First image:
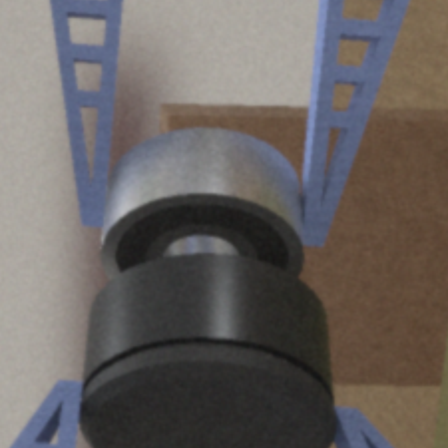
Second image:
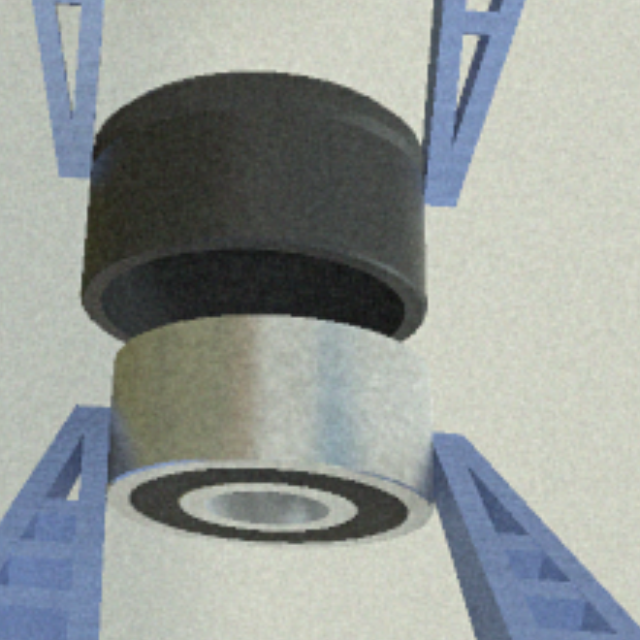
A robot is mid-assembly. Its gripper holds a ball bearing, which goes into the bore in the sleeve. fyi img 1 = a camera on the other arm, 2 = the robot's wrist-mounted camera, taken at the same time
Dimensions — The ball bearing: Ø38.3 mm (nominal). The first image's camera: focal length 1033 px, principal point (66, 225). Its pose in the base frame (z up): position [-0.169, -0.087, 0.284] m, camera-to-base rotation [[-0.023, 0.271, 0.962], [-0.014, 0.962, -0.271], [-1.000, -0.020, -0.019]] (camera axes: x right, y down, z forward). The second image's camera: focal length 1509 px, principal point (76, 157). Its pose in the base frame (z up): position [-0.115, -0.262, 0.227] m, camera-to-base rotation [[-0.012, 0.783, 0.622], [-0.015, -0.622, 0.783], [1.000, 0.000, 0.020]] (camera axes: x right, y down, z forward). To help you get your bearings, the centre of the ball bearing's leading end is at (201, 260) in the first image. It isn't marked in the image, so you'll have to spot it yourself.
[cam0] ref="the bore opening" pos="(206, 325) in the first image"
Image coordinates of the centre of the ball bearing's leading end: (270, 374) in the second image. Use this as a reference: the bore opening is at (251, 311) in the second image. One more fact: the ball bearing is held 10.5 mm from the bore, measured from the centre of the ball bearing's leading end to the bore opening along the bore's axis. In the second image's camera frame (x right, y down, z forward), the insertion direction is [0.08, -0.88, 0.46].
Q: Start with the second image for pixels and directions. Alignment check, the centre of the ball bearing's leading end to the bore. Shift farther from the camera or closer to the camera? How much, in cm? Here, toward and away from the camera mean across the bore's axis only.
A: farther, 0.59 cm
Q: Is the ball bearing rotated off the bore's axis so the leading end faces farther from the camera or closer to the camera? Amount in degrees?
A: 0.0°
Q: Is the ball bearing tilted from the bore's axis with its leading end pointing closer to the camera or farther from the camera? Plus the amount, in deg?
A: 0.0°
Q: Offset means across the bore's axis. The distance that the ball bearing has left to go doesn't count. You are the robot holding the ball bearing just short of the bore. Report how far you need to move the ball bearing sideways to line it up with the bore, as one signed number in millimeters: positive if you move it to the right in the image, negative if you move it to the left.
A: -2.5 mm
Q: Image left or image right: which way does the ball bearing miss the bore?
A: Image right
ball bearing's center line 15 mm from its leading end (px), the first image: (201, 200)
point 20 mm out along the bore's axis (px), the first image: (207, 242)
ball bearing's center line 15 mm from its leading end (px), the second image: (267, 495)
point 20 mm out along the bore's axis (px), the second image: (246, 463)
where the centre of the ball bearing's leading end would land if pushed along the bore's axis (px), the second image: (271, 294)
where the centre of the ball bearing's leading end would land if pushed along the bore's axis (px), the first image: (200, 305)
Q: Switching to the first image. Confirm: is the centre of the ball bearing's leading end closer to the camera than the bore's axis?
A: yes
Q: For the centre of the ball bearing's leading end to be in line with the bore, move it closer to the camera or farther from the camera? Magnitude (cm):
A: farther, 0.63 cm
